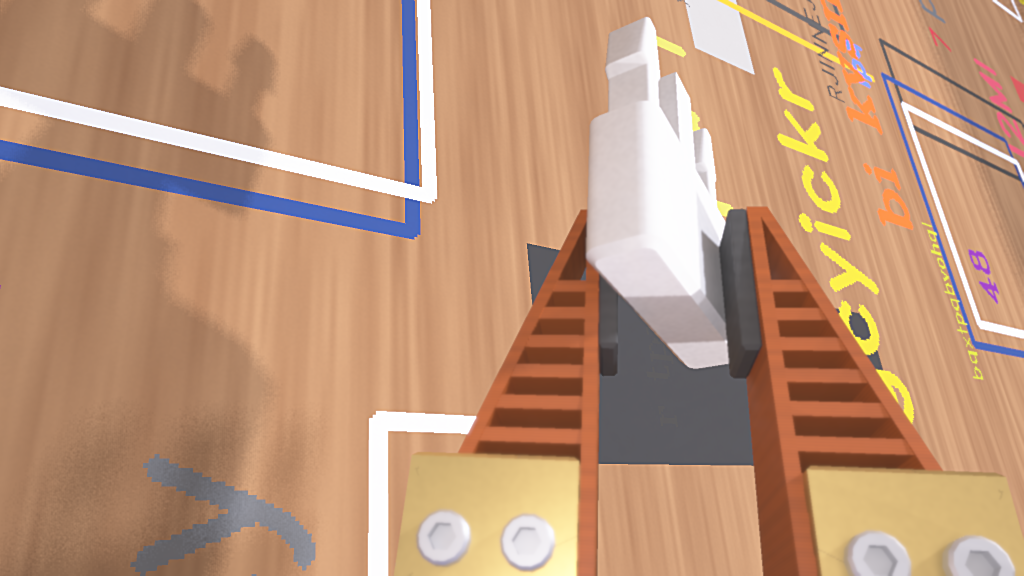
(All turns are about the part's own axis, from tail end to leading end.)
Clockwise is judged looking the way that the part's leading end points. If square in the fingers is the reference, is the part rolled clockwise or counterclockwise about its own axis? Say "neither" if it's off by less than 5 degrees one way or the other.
Counterclockwise
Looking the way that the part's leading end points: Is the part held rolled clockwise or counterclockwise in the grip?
Counterclockwise
